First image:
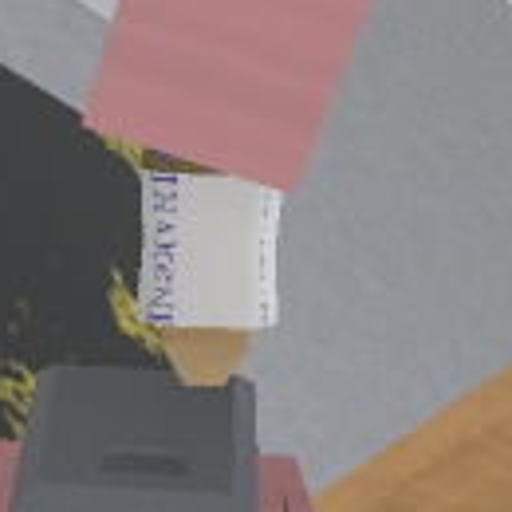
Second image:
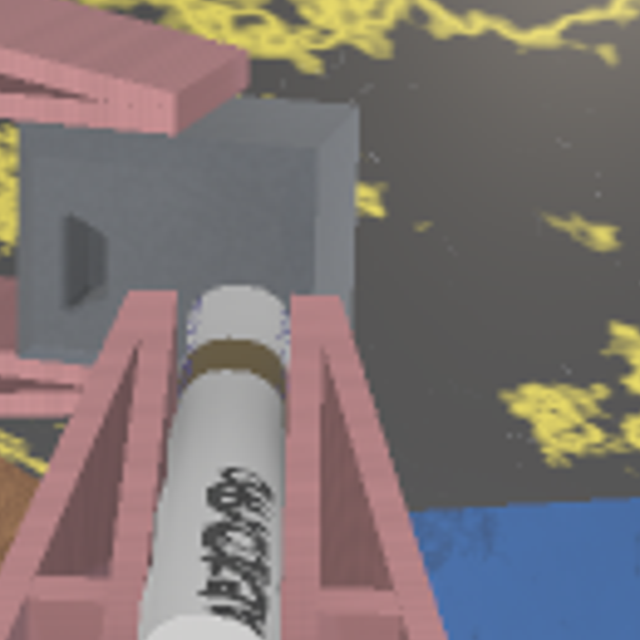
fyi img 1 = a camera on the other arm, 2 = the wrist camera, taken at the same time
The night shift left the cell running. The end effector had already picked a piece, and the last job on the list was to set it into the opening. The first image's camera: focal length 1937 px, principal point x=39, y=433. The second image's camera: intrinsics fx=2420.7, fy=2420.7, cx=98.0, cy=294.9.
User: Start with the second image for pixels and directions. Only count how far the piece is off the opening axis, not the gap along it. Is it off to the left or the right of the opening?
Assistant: right

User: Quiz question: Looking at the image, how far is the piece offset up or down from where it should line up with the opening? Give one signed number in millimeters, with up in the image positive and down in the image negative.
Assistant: -4.3 mm

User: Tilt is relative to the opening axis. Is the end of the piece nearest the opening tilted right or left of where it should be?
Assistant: left

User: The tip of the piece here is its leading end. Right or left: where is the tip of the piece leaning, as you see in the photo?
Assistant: left
